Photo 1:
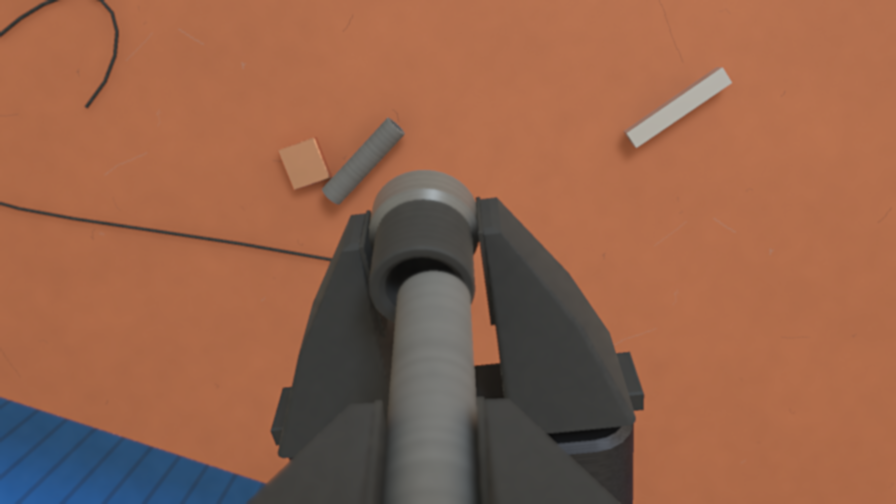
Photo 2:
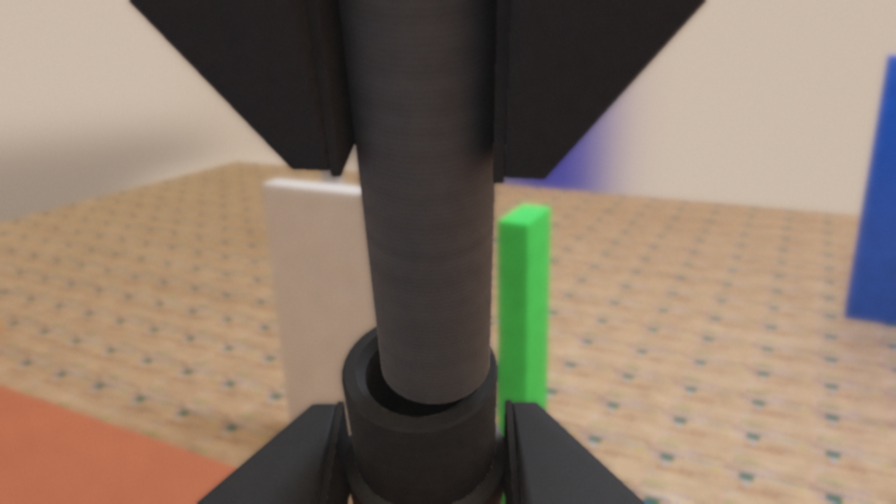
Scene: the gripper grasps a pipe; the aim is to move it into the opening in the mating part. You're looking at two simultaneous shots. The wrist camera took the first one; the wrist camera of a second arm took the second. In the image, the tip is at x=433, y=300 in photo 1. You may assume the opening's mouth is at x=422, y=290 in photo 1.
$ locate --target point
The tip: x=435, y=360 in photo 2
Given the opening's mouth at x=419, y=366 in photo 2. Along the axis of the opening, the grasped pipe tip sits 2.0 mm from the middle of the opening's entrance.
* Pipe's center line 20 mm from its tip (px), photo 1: x=432, y=383

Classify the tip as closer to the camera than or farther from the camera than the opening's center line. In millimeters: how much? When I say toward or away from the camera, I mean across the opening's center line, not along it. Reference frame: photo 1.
0.5 mm farther

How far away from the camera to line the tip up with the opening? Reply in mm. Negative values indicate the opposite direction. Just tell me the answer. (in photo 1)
-0.5
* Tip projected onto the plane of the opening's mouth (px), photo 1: x=434, y=293
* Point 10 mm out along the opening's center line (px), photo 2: x=415, y=306
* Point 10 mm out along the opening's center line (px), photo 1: x=420, y=328
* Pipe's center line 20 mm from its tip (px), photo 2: x=429, y=227
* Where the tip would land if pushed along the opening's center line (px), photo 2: x=436, y=371

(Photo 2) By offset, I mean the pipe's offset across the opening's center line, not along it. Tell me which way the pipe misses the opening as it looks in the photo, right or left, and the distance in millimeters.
Right, 2.0 millimeters
